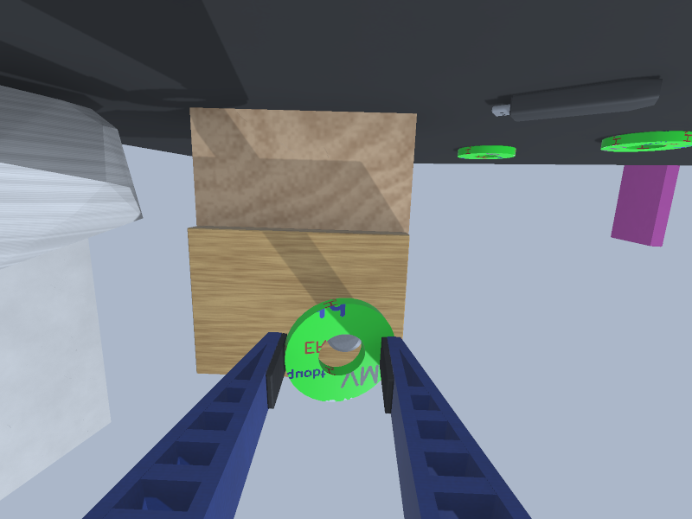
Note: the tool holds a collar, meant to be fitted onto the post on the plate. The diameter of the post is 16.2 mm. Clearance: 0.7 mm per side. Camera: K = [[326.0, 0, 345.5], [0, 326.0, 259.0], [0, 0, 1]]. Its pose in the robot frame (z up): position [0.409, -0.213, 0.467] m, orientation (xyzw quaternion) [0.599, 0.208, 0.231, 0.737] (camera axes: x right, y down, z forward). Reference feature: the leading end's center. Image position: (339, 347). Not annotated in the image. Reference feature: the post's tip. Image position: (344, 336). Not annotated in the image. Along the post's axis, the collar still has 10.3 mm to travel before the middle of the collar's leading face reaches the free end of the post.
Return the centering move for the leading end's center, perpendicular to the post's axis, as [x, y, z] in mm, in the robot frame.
[1.4, 1.1, 0.1]
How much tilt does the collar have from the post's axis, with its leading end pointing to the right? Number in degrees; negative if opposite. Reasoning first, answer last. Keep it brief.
Leading end at (339, 347)
10 mm back along its center line: (345, 362)
If it were straight, that would be at (338, 360)
The difference has a component of 7.3 px to the right
At about 2.82 px/mm, that's 7.3 / 2.82 = 2.6 mm
Its rear end leans asin(2.6 / 10) = 15° that way, so its leading end points to the left
So: -15
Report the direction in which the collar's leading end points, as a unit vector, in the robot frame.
[0.38, -0.92, -0.12]
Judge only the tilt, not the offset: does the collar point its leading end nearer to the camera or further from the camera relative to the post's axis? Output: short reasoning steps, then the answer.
Leading end at (339, 347)
10 mm back along its center line: (345, 362)
If it were straight, that would be at (338, 360)
The difference has a component of 2.8 px further from the camera
At about 2.59 px/mm, that's 2.8 / 2.59 = 1.1 mm
Its rear end leans asin(1.1 / 10) = 6° that way, so its leading end points nearer to the camera
So: Nearer
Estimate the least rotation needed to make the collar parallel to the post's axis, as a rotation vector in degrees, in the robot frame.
[-5, -4, 15]
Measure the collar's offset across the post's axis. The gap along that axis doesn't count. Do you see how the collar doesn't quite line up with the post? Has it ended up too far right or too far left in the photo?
It's ended up too far left.
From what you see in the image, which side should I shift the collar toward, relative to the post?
The right
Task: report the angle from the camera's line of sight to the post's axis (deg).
24
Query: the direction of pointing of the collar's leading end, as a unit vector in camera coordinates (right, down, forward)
[-0.23, -0.31, 0.92]
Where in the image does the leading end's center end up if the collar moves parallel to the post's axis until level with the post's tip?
(340, 335)
